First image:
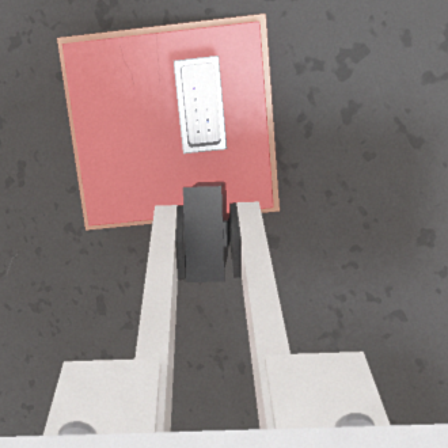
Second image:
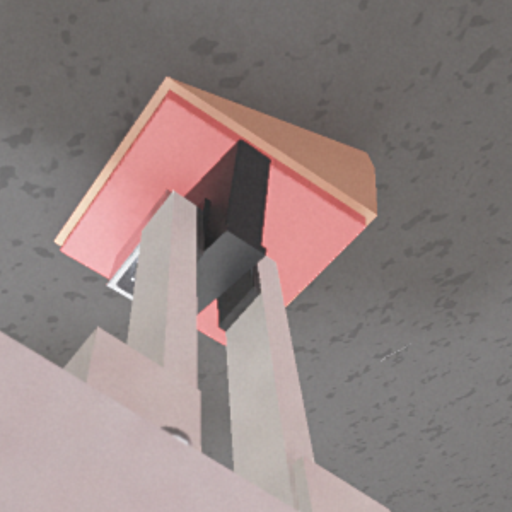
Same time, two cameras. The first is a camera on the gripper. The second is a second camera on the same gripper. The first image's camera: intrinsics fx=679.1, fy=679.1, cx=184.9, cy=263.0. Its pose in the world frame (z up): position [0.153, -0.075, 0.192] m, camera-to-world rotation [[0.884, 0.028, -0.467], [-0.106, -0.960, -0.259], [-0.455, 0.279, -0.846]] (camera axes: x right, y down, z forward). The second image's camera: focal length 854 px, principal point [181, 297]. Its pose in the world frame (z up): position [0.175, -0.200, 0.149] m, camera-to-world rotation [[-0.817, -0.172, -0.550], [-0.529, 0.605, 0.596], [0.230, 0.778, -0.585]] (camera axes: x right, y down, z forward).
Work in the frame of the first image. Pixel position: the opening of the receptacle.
[200, 105]

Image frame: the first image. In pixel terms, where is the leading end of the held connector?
[211, 219]

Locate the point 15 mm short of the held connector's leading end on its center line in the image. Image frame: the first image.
[208, 226]

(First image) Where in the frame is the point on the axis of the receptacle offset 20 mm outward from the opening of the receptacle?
[199, 109]

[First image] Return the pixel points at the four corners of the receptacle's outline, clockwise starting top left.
[179, 65], [213, 61], [221, 144], [188, 148]

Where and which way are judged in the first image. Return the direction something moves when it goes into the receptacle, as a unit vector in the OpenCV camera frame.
[0.03, -0.26, 0.96]

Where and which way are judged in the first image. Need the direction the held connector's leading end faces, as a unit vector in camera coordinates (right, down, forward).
[0.10, -0.18, 0.98]

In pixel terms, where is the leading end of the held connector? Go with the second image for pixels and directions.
[225, 179]

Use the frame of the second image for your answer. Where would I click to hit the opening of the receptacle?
[152, 266]

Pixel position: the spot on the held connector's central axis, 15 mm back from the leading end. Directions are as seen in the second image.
[218, 225]

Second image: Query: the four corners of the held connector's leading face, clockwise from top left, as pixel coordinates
[240, 136], [272, 159], [212, 218], [181, 198]

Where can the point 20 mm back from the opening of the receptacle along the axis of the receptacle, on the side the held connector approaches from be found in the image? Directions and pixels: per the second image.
[137, 322]

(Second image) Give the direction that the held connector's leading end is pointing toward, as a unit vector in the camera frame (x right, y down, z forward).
[0.14, -0.71, 0.69]

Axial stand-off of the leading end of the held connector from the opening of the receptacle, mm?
1 mm

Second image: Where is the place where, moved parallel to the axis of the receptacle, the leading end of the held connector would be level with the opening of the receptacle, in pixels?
[226, 176]

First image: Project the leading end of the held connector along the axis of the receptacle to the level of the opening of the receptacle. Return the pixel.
[211, 218]

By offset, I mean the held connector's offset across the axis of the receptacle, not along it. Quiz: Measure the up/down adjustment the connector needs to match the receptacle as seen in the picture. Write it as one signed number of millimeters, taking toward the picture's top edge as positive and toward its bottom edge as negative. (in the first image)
+31 mm

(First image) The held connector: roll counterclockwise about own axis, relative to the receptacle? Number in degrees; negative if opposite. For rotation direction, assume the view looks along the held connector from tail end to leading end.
-3

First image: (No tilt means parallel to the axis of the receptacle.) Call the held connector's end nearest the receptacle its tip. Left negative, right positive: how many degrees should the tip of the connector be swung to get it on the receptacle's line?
-4°

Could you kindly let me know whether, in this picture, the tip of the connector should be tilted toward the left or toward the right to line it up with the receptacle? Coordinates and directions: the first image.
The tip should be tilted toward the left.

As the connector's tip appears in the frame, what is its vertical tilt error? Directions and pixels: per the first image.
Tip tilted down
